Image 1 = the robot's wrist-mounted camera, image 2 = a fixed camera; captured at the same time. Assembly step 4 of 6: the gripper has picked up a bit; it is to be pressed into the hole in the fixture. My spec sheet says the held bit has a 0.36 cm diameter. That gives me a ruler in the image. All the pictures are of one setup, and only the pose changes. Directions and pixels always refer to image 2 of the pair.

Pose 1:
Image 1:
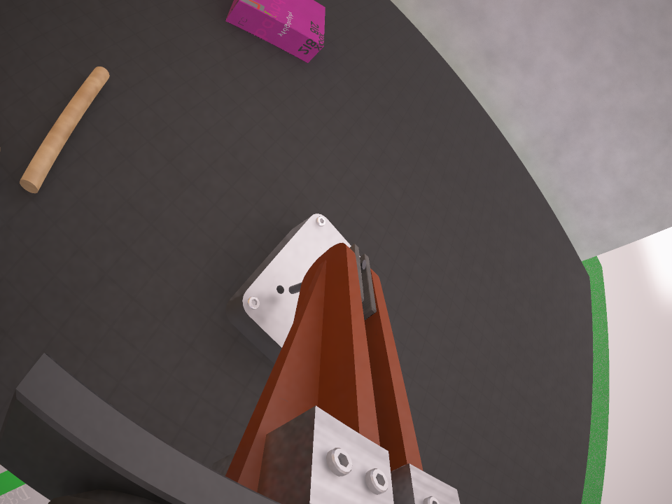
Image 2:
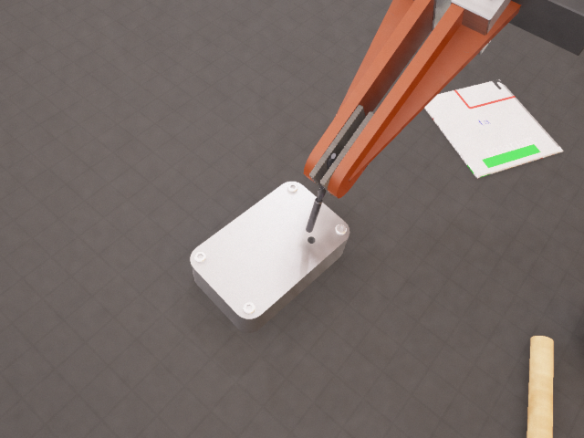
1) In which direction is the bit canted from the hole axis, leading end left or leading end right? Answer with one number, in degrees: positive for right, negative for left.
-3

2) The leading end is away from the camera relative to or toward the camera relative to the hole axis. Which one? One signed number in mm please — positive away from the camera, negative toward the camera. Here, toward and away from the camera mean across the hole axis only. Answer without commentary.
1

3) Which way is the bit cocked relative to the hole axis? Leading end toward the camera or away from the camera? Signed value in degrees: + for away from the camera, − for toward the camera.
-5

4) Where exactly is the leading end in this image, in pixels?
[309, 229]

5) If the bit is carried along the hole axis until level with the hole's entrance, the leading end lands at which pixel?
[307, 236]

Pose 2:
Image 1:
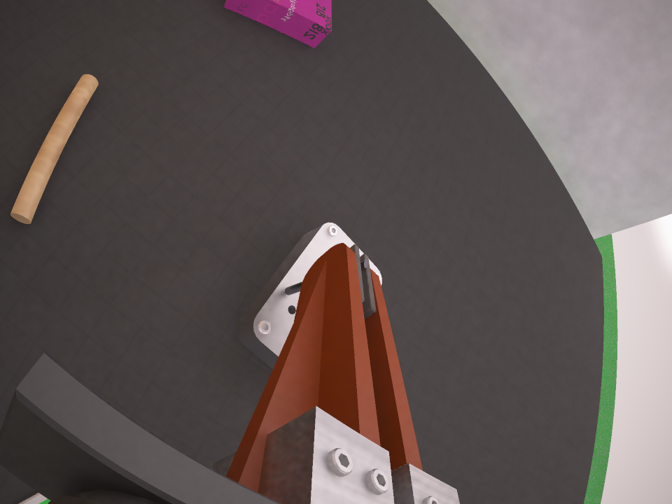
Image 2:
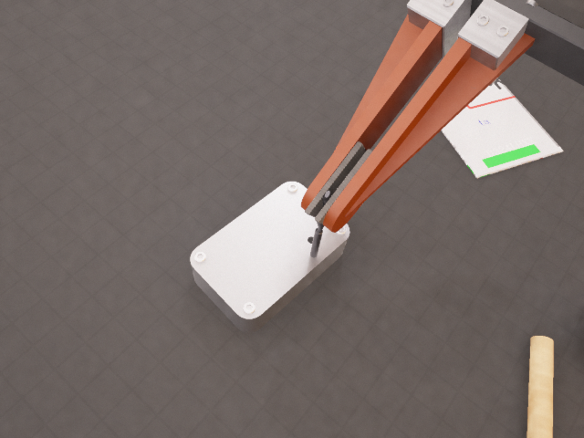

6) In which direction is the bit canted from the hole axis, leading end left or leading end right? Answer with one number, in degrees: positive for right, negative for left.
1

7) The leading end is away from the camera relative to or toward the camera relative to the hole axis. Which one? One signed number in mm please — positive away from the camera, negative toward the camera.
-8

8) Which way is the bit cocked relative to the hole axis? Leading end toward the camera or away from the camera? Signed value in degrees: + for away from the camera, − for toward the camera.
1

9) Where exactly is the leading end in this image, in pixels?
[313, 254]

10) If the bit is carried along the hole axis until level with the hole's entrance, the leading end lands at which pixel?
[313, 254]

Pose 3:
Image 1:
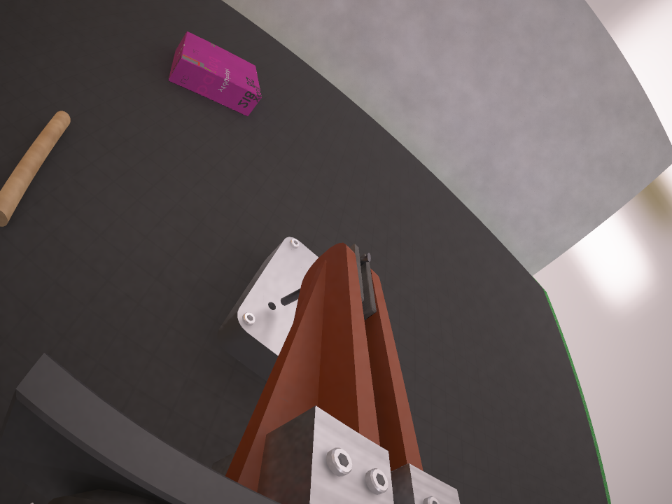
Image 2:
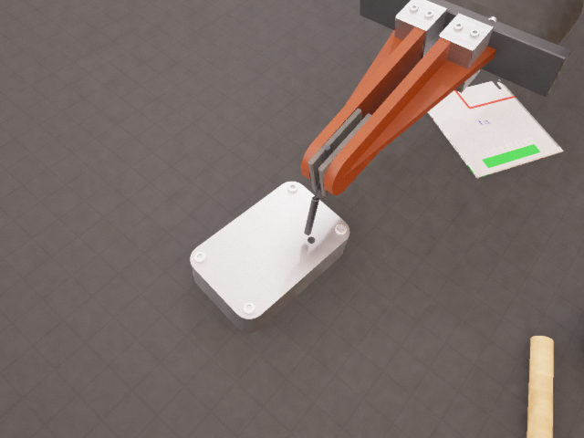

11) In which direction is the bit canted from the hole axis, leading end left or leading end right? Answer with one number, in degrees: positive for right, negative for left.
-1

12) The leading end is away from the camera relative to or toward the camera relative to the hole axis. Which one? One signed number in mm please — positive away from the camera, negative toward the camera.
0

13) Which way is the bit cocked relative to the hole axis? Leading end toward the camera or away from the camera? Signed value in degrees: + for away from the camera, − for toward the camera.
-13

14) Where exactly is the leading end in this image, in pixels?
[307, 233]

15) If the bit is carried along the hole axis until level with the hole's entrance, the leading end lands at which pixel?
[306, 238]

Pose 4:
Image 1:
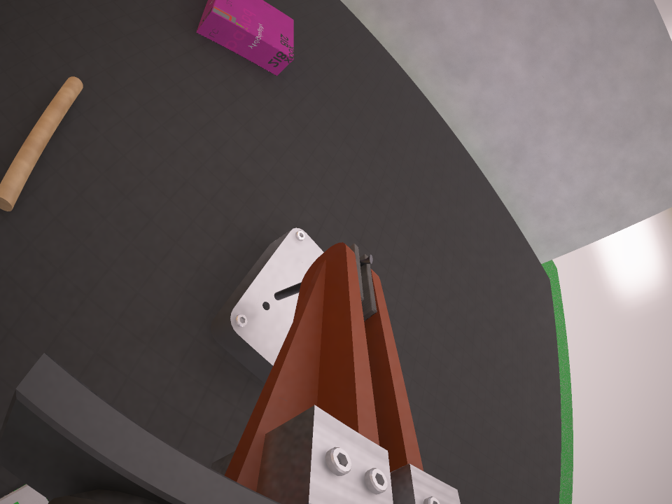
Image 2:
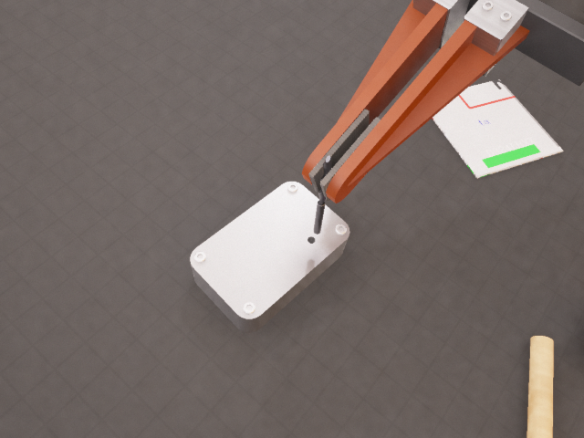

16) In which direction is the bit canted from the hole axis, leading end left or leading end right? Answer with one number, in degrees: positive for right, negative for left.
3

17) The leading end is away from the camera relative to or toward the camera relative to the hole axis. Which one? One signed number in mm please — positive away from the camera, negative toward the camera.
-1

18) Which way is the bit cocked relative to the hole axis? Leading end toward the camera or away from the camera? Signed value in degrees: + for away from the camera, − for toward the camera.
-1

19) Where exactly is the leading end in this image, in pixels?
[317, 231]

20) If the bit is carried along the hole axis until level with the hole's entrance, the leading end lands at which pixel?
[314, 242]
